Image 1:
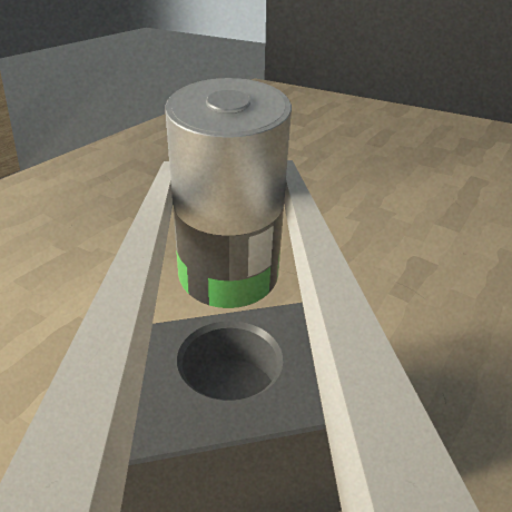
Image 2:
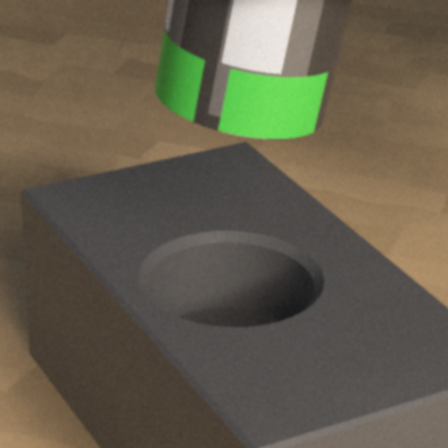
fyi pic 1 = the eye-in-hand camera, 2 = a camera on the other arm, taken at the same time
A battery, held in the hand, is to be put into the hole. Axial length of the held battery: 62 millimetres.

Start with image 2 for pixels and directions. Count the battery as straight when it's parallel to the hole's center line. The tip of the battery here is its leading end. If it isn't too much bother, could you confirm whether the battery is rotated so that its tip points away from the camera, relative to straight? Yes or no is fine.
No
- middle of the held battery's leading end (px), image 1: (228, 270)
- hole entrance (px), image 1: (229, 357)
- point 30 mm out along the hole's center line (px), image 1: (229, 290)
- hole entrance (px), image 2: (231, 276)
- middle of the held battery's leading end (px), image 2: (239, 103)
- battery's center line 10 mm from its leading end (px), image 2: (249, 54)
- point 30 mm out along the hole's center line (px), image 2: (236, 143)
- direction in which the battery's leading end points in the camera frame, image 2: [-0.17, 0.83, 0.53]
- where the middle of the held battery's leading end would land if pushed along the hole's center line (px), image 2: (232, 277)
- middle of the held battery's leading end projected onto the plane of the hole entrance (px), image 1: (229, 357)
